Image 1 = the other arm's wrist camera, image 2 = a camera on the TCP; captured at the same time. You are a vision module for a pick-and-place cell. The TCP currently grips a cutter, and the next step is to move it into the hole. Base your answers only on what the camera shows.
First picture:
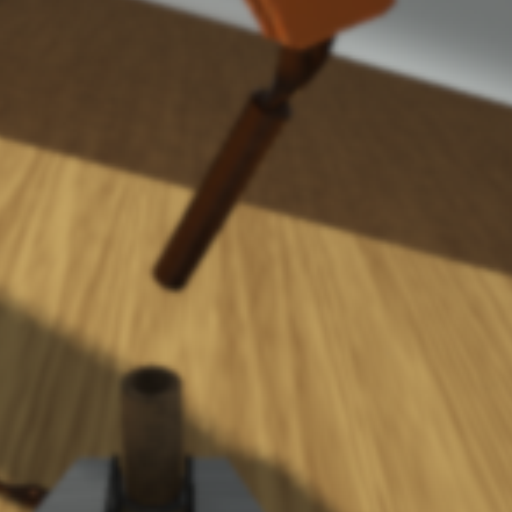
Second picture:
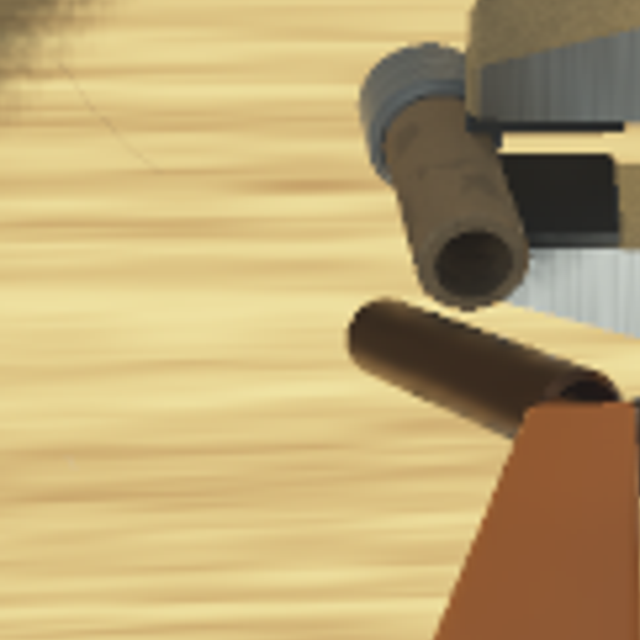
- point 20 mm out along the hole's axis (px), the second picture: (515,400)
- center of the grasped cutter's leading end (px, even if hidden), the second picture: (381,336)
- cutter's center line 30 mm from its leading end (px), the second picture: (538,400)
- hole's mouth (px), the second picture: (474,264)
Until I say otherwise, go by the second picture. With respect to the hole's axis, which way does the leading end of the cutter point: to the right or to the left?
left
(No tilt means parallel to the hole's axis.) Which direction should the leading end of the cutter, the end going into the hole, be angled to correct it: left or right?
right
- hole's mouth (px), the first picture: (151,381)
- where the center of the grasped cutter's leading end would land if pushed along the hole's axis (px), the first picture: (168,347)
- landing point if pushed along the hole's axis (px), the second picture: (362,249)
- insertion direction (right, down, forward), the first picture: [0.00, 0.87, 0.49]
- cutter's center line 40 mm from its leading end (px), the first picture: (284,84)
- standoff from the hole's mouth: 13.2 mm
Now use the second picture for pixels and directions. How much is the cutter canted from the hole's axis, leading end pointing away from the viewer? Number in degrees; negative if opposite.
20
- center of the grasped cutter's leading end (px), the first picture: (168,279)
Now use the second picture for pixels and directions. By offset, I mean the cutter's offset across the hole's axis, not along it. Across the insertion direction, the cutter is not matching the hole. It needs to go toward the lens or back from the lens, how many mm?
Back from the lens, 4.5 mm.
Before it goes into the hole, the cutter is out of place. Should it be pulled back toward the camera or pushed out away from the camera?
Pushed out
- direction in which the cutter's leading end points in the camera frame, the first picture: [-0.39, 0.66, 0.65]
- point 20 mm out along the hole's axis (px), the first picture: (149,271)
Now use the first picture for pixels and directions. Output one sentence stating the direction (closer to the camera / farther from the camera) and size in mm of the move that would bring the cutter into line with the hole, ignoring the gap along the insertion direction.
Move it 9.4 mm closer to the camera.
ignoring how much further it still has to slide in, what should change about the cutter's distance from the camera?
make it closer
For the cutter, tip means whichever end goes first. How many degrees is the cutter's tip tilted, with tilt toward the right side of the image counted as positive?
-22°
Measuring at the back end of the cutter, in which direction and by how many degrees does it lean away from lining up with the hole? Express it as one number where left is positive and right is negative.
-22°
